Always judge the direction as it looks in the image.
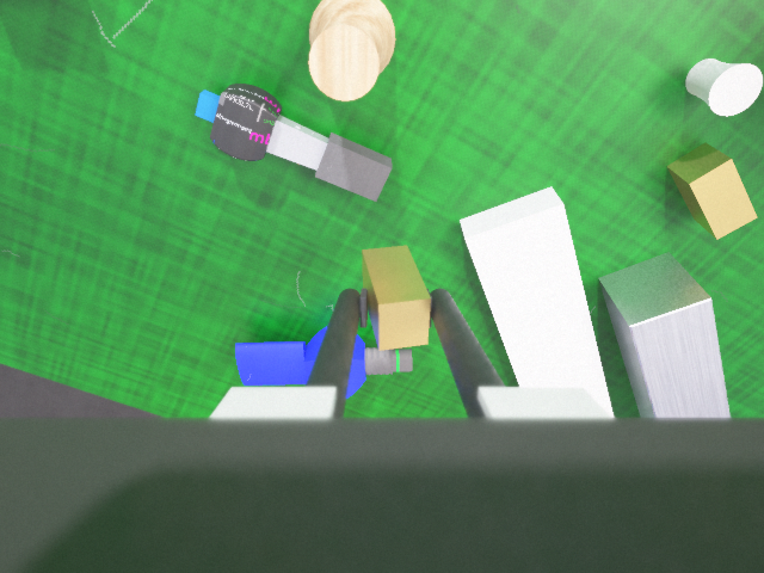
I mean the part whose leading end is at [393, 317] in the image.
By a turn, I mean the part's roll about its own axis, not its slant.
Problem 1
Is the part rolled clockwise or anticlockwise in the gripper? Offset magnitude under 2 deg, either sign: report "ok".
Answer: anticlockwise

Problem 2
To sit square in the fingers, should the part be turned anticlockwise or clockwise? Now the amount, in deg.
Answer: clockwise, 11 deg
